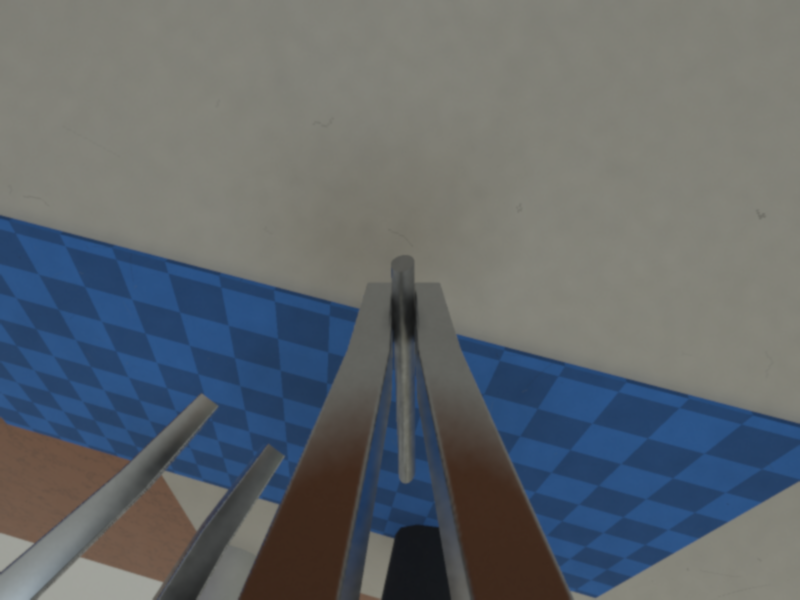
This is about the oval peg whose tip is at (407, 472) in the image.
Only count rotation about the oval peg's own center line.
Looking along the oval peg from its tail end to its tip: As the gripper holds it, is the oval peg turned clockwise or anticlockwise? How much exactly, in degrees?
13° clockwise
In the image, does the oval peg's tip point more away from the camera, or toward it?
away
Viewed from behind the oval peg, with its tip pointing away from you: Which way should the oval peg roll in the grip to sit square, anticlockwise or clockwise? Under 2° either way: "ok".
anticlockwise
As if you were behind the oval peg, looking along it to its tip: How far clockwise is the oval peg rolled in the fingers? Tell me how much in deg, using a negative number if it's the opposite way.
13
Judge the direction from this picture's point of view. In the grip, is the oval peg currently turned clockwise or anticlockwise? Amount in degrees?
13° clockwise
